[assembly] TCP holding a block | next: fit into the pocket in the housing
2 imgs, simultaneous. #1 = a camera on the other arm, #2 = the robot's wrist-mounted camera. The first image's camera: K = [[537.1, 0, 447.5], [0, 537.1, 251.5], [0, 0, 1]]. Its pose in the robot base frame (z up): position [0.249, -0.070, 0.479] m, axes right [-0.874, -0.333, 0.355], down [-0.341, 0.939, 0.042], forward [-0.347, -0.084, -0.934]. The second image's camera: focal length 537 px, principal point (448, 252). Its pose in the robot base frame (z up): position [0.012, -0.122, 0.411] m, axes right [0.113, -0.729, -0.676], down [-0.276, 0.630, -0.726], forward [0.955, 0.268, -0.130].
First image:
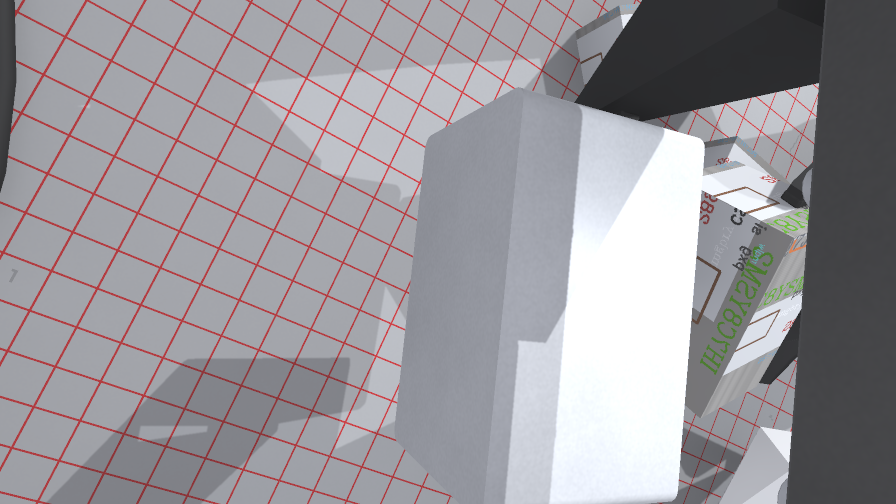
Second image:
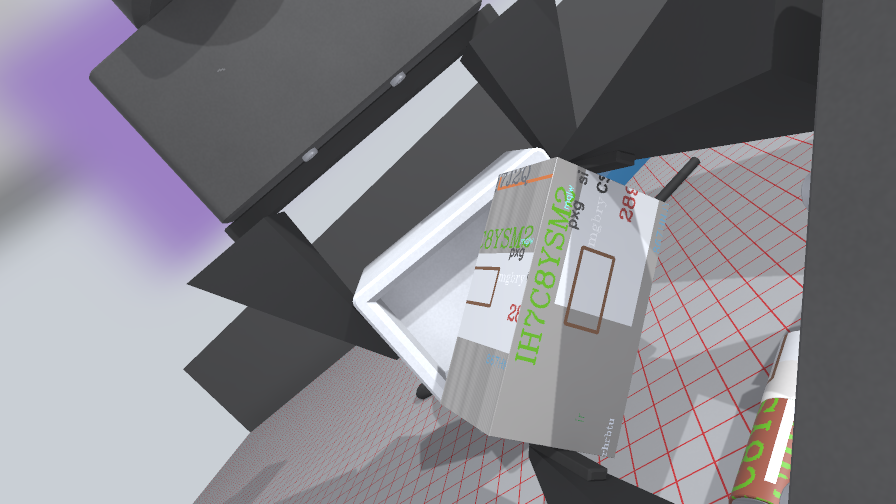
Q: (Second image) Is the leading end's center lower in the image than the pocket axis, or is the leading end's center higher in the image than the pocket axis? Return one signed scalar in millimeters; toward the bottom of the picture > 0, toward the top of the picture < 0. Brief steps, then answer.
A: Leading end at (524, 301), pocket at (489, 282)
Gap along the axis ≈ 25.9 mm
Pushed straight in, it lands at (505, 280)
Its miss has a component of 1.7 px toward the top of the picture
Scale that way ≈ 3.22 px/mm
Offset = 1.7 / 3.22 = 0.5 mm
Answer: -0.5
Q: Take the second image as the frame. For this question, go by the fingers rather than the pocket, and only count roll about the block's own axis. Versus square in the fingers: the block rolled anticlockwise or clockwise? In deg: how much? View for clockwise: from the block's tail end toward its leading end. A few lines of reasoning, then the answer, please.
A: Across its leading end, its midline runs from (496, 414) to (550, 194)
Square in the fingers, that would run from (512, 416) to (535, 190)
So it's rolled about 9° clockwise
Answer: clockwise, 9°
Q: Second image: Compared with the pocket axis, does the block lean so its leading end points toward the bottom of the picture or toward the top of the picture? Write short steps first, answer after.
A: Leading end at (524, 301)
20 mm back along its center line: (570, 308)
If it were straight, that would be at (544, 324)
The difference has a component of 13.9 px toward the top of the picture
At about 4.39 px/mm, that's 13.9 / 4.39 = 3.2 mm
Its tail end leans asin(3.2 / 20) = 9° that way, so its leading end points toward the bottom of the picture
Answer: down
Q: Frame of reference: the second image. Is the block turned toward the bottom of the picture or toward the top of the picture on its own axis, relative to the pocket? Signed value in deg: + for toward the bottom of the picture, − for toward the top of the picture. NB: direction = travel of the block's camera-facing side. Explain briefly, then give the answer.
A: Across its leading end, its midline runs from (496, 414) to (550, 194)
Matched to the pocket, that would run from (445, 384) to (593, 228)
So it's rolled about 33° toward the bottom of the picture
Answer: 33
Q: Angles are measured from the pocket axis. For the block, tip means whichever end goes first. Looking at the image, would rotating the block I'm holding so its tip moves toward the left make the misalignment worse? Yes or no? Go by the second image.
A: Yes
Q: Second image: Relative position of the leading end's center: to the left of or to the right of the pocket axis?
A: right
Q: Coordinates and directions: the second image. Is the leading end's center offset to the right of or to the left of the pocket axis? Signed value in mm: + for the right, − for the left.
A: 4.8
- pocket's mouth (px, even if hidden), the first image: (614, 310)
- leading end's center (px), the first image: (687, 301)
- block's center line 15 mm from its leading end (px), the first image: (723, 286)
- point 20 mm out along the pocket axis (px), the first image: (677, 316)
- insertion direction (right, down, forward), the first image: [-0.91, -0.12, -0.40]
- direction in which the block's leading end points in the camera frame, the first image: [-0.86, 0.22, -0.46]
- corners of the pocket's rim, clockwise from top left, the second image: (375, 303), (533, 173), (600, 261), (447, 385)
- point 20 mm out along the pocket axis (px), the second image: (501, 298)
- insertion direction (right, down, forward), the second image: [-0.08, -0.16, 0.98]
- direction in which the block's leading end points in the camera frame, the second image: [-0.39, 0.01, 0.92]
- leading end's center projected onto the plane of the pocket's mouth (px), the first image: (608, 292)
